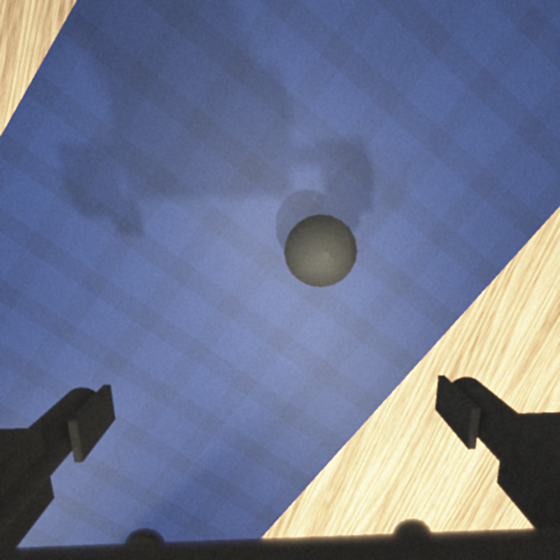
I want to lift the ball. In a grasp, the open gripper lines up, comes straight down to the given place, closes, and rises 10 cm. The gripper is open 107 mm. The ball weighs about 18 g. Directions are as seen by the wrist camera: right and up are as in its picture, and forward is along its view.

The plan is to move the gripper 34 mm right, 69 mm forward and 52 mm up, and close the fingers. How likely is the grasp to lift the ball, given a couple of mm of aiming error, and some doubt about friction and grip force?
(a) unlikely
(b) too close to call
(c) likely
c

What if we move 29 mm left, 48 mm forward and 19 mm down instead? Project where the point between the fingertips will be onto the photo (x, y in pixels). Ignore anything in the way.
(216, 400)

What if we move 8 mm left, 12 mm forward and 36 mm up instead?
(255, 288)

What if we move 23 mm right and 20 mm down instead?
(344, 455)

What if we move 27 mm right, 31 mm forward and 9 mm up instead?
(339, 349)
